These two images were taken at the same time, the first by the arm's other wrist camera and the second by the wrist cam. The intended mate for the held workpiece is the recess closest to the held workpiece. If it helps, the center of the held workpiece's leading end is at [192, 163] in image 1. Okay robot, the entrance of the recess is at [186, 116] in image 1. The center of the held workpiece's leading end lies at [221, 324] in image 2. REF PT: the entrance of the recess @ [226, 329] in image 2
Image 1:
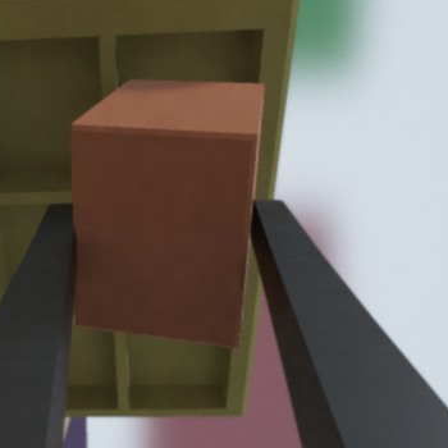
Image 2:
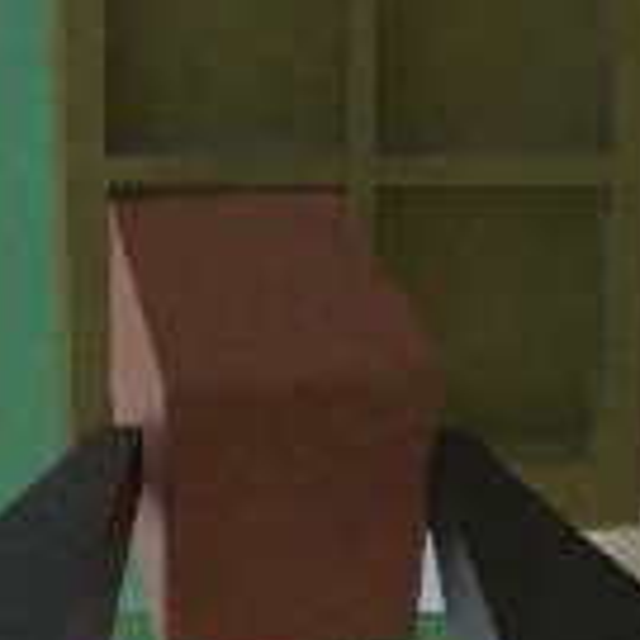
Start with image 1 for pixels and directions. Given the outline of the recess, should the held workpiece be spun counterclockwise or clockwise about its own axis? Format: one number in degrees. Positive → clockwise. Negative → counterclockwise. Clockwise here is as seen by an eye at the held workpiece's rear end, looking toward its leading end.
-1
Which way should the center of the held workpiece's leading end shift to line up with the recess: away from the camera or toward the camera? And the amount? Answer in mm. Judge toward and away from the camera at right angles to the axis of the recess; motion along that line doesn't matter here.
Toward, 4.4 mm
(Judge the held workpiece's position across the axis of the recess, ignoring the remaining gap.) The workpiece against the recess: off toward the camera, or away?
away
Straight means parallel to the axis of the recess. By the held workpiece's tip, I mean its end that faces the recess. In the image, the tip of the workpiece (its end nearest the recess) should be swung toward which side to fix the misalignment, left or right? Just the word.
left
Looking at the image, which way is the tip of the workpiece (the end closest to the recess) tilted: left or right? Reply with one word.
right
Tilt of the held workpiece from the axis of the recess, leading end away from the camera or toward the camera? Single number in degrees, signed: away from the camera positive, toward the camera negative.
+16
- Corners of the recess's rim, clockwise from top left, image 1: [115, 35], [264, 28], [248, 186], [121, 189]
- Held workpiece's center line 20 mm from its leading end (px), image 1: [178, 192]
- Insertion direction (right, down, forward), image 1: [0.04, -0.58, 0.81]
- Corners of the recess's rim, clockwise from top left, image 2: [105, 183], [346, 183], [344, 468], [112, 467]
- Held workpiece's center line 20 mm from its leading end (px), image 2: [253, 407]
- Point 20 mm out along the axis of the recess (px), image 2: [220, 372]
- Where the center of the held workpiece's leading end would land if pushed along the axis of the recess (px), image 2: [225, 297]
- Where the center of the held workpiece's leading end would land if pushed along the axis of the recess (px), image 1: [186, 133]
